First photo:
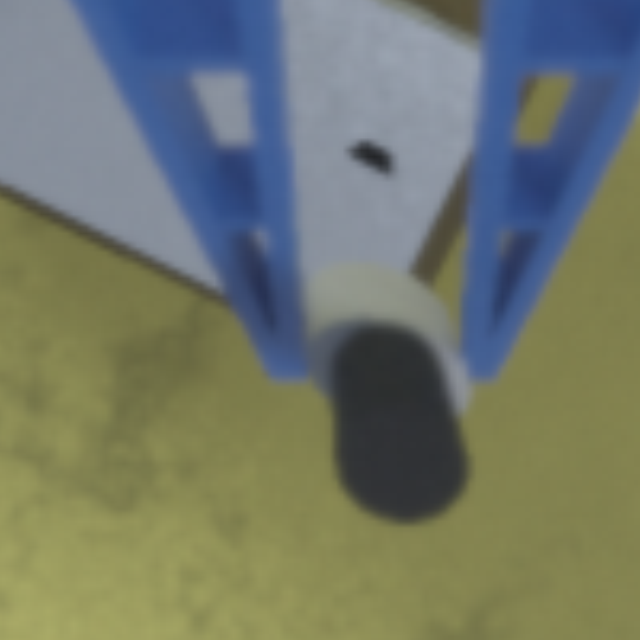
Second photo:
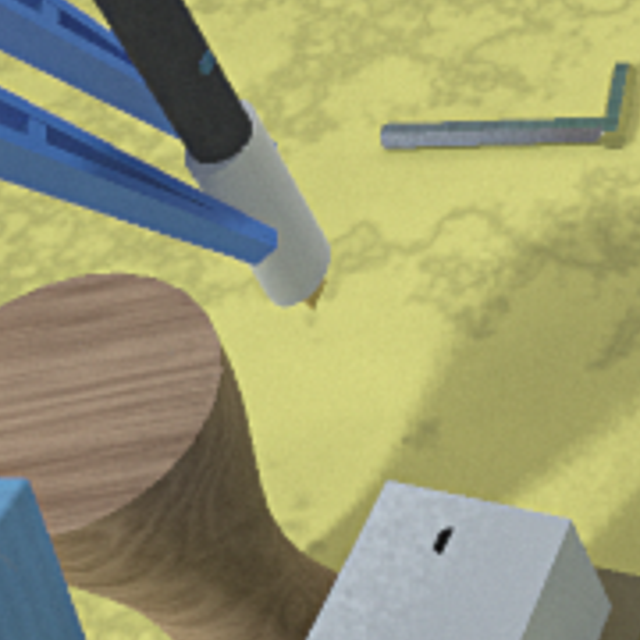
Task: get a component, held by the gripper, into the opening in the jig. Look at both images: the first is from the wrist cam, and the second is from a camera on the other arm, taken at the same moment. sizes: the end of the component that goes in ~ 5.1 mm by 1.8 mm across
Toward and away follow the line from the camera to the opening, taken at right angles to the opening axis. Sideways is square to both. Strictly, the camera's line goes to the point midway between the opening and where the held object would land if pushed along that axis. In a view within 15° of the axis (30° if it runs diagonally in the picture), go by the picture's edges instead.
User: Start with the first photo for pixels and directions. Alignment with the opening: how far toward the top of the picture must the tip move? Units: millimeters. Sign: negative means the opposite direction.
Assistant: 3.4
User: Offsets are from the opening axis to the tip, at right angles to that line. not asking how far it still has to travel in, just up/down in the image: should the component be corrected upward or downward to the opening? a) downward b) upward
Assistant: b
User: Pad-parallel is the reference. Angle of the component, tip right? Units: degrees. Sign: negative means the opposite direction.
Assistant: -1.9
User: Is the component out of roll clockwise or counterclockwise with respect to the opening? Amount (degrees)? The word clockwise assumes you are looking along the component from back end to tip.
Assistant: Can't tell exactly from this view: somewhere between 21.0° clockwise and 11.0° counterclockwise. A closer look or another angle would help.
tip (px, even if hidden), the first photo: (375, 301)
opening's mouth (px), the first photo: (374, 156)
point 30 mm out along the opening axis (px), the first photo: (383, 196)
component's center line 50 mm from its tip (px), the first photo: (399, 446)
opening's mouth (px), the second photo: (442, 540)
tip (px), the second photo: (314, 295)
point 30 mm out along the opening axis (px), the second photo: (382, 442)
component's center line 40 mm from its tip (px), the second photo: (177, 64)
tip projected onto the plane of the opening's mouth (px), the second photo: (462, 544)
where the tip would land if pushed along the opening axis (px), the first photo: (357, 188)
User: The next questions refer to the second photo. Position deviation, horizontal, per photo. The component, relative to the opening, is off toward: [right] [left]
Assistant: Right
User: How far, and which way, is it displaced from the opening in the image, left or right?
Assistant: 2.5 mm right
